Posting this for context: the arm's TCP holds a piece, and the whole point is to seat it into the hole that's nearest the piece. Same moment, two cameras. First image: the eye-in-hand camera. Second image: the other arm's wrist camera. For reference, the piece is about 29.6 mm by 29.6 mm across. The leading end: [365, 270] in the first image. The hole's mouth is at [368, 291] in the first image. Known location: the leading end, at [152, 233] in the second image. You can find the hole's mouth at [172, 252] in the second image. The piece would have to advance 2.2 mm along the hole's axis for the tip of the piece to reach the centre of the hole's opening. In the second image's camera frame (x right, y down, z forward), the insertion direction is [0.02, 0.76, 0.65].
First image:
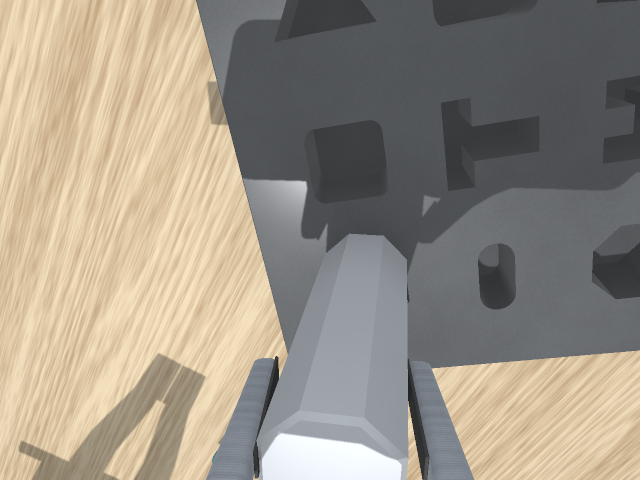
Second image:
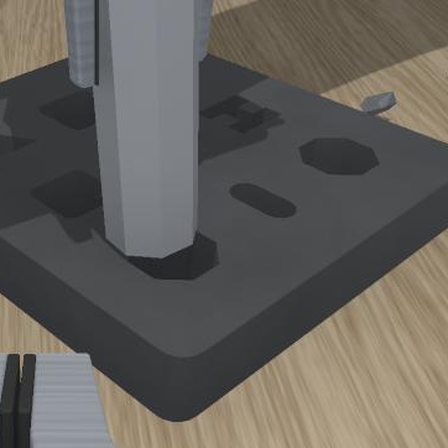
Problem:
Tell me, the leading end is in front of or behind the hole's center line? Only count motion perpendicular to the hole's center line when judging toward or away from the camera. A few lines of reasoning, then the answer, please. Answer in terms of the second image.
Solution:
The second image: leading end at [152, 233], hole at [172, 252]
The first image: leading end at [365, 270], hole at [368, 291]
Let g be the gap along the axis, d the offset away from the second image's camera, and s the offset to the right in the second image
s ≈ -7.5 mm
In the second image it looks 6.0 mm out along the axis: 0.81 g + 0.59 d + 0.01 s = 6.0
In the first image it looks -7.8 mm out along the axis: 0.51 g - 0.67 d + 0.54 s = -7.8
Solving: g = 2.2 mm, d = 7.3 mm
Final answer: behind

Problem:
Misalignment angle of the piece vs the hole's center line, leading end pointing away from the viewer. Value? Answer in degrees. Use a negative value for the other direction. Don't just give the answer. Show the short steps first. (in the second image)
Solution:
Leading end at [152, 233]
50 mm back along its center line: [146, 97]
If it were straight, that would be at [159, 96]
The difference has a component of 0.9 px toward the viewer
At about 1.47 px/mm, that's 0.9 / 1.47 = 0.6 mm
Its rear end leans asin(0.6 / 50) = 1° that way, so its leading end points away from the viewer
Final answer: +1
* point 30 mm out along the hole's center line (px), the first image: [367, 339]
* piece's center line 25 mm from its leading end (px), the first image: [359, 304]
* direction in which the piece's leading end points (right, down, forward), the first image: [0.15, -0.38, 0.91]
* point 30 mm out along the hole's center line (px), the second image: [178, 174]
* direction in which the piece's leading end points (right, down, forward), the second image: [0.10, 0.75, 0.65]
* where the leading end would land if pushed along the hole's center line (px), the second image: [151, 238]
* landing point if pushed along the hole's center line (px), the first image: [365, 267]

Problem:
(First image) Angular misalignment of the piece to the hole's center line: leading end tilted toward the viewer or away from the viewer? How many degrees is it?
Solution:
away, 2°

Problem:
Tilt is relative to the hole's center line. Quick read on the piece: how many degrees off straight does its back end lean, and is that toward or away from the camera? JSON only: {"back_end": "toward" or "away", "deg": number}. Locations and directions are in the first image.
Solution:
{"back_end": "toward", "deg": 2}

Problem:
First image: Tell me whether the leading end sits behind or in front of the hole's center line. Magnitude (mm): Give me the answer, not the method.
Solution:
in front, 10.3 mm

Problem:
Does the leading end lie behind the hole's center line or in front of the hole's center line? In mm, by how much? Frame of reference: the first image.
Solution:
in front, 10.3 mm
